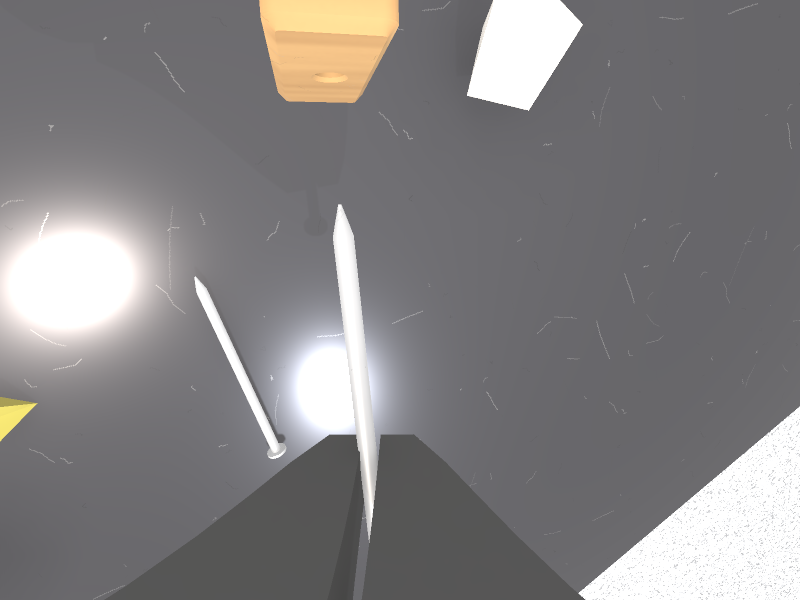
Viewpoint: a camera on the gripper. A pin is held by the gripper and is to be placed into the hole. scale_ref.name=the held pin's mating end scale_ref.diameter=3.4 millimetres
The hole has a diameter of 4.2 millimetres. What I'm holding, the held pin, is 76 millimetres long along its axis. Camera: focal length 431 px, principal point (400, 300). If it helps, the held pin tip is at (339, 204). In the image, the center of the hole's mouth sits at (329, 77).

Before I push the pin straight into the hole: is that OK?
Not yet. Tilt the pin's rear end 3° left, pivoting on its leading end. Move the pin 0.0022 m closer to the camera. Then slide it straight in.
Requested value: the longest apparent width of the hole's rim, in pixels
29
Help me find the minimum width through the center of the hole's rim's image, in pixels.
8
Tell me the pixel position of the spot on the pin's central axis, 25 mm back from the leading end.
(356, 351)
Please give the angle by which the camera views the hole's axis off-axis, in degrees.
76
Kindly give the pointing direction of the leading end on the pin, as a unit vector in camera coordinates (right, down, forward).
[-0.08, -0.97, -0.25]
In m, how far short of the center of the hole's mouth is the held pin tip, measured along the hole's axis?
0.0180 m
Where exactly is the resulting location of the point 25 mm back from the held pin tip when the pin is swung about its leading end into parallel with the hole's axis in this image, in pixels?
(347, 353)
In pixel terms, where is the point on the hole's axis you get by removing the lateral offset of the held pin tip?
(336, 204)
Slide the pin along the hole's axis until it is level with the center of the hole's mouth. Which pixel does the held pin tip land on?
(333, 81)
